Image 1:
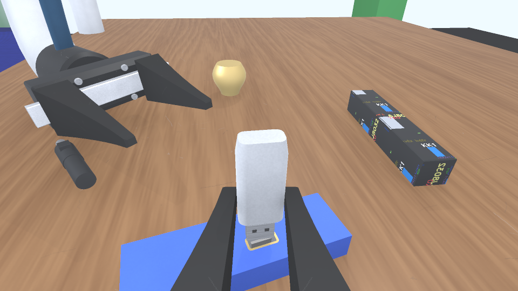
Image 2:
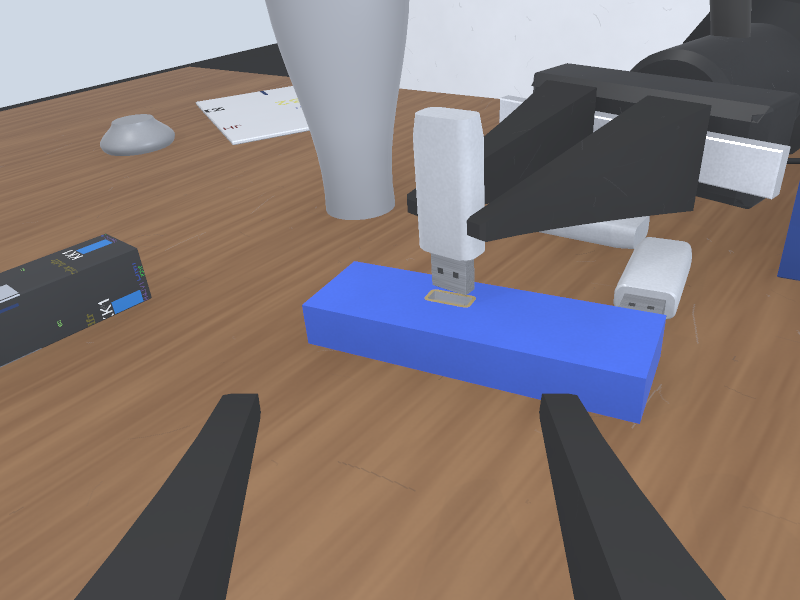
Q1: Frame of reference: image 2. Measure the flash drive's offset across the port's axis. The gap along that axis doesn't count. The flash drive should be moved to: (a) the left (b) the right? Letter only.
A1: a

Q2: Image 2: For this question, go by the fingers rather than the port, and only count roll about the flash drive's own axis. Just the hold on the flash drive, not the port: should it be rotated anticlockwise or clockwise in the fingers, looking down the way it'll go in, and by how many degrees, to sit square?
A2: Clockwise, 9°

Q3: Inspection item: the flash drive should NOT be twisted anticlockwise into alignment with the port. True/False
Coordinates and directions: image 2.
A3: False

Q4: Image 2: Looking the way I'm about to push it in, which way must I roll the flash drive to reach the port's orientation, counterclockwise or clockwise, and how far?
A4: Counterclockwise, 12°.

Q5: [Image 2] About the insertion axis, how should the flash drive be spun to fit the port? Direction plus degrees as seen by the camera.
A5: CCW 12°
